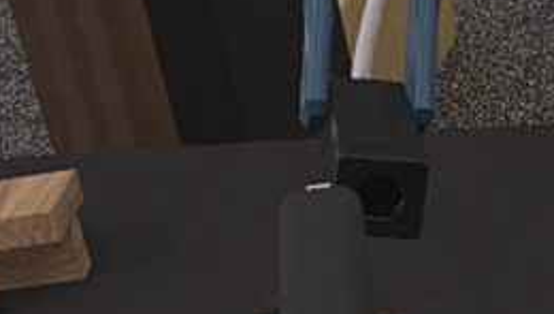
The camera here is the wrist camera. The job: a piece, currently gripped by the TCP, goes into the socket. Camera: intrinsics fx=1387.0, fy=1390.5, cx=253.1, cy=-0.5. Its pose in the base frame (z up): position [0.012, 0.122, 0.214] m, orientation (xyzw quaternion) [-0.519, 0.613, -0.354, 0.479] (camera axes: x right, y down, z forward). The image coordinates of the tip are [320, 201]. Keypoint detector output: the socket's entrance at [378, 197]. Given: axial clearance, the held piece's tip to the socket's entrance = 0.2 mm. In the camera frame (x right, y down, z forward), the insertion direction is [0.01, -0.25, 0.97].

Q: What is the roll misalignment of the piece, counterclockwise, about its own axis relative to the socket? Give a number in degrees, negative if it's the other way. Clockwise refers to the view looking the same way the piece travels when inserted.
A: 13
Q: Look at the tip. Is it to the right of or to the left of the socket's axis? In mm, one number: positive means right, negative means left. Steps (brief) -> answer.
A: Tip at [320, 201], socket at [378, 197]
Gap along the axis ≈ 0.2 mm
Pushed straight in, it lands at [320, 201]
Its miss has a component of 58.0 px left
Scale that way ≈ 6.74 px/mm
Offset = 58.0 / 6.74 = 8.6 mm
Answer: -8.6
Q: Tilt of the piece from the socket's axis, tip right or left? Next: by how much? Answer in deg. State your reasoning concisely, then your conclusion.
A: Tip at [320, 201]
30 mm back along its center line: [325, 294]
If it were straight, that would be at [329, 294]
The difference has a component of 3.9 px left
At about 7.84 px/mm, that's 3.9 / 7.84 = 0.5 mm
Its rear end leans asin(0.5 / 30) = 1° that way, so its tip points right
Answer: Right, 1°
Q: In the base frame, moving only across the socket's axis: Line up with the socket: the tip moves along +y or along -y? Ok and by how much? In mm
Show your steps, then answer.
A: Move right ≈ 8.6 mm, along [0.00, -1.00, -0.07]
Move to the far side ≈ 0.8 mm, along [-0.05, 0.07, -1.00]
y: 8.6 × -1.0 + 0.8 × 0.07 = -8.5 mm
Answer: -y, 8.5 mm
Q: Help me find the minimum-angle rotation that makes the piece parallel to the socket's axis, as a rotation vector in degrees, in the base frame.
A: [0, 0, 1]
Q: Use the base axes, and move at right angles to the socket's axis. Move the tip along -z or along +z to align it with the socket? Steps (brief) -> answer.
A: Move right ≈ 8.6 mm, along [0.00, -1.00, -0.07]
Move to the far side ≈ 0.8 mm, along [-0.05, 0.07, -1.00]
z: 8.6 × -0.07 + 0.8 × -1.0 = -1.4 mm
Answer: -z
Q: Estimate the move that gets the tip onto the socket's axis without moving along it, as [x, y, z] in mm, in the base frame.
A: [-0.1, -8.5, -1.3]
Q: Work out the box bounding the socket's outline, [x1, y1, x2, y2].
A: [355, 176, 402, 218]
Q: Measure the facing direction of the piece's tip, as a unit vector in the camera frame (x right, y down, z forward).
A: [0.02, -0.25, 0.97]
